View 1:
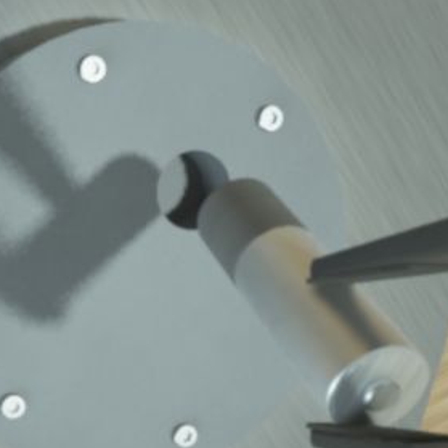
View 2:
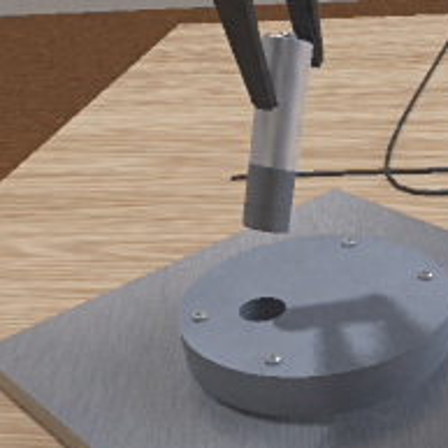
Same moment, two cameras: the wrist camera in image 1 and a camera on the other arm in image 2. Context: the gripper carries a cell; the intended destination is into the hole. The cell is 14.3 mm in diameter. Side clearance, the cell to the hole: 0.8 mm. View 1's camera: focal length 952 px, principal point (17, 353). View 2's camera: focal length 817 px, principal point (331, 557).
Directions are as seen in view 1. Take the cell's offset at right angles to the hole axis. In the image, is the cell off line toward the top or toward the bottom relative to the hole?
Toward the bottom

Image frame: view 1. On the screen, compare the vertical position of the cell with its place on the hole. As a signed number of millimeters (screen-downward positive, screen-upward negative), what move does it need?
-3 mm

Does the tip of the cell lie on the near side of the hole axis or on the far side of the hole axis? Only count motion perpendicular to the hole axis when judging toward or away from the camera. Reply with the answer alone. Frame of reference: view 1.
near side

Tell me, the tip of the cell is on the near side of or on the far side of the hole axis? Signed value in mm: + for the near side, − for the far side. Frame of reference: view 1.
3

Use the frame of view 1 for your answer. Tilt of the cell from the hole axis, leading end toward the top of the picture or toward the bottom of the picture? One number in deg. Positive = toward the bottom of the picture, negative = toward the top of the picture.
-23

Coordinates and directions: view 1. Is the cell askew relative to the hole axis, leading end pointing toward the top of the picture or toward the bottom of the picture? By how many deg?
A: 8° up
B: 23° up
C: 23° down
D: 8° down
B

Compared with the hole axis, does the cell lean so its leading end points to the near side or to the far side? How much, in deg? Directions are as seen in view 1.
near side, 2°

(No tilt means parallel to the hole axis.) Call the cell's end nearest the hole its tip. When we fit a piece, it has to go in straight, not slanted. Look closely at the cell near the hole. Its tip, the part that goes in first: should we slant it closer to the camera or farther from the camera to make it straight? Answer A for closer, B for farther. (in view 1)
B
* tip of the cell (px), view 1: (236, 214)
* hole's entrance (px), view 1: (194, 190)
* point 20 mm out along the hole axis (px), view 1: (239, 196)
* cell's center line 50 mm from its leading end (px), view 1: (379, 392)
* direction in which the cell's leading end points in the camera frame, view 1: [-0.19, -0.58, 0.79]
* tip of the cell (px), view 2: (265, 229)
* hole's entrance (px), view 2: (262, 309)
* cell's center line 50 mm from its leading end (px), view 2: (287, 38)
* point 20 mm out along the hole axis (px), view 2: (253, 251)
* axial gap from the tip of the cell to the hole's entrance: 27 mm
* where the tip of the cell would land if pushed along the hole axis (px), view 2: (276, 308)
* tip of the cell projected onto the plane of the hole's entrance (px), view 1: (175, 204)

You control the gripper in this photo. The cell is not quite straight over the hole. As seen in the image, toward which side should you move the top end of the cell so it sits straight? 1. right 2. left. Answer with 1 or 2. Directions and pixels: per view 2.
2

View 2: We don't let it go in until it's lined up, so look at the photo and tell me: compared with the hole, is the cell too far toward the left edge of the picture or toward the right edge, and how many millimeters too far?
Toward the right edge, 5 mm

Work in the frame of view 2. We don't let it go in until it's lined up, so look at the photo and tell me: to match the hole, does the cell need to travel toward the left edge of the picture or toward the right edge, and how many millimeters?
Toward the left edge, 5 mm
